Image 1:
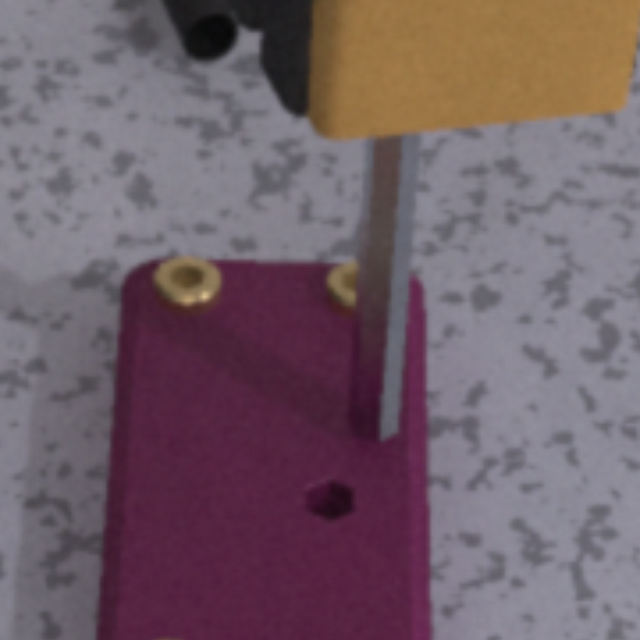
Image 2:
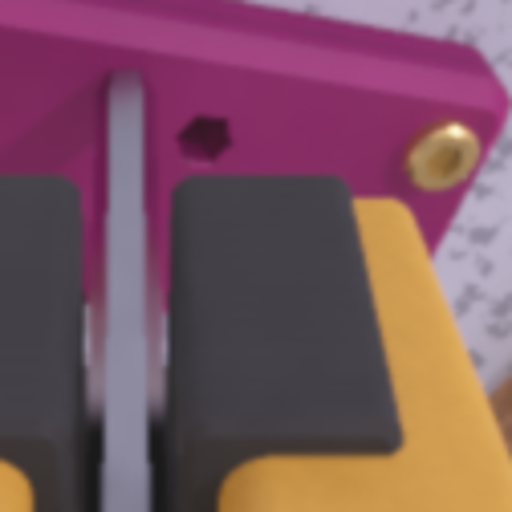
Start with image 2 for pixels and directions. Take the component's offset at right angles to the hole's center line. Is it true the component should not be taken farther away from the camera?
No
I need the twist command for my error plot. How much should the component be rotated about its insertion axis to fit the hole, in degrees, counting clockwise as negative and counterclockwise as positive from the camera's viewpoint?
-16°
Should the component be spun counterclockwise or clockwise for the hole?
Clockwise
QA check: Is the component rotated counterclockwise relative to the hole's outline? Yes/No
Yes
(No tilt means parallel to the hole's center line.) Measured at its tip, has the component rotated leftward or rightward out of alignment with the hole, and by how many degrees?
Rightward, 8°
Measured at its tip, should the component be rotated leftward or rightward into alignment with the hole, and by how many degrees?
Leftward, 8°
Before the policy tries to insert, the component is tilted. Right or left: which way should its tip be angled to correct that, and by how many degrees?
Left, 8 degrees
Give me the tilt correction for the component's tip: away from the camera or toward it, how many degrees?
Toward the camera, 7°
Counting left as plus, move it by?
-4 mm
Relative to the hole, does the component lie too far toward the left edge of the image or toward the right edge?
It lies too far toward the left edge.
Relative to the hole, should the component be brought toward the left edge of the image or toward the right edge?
It should be brought toward the right edge.
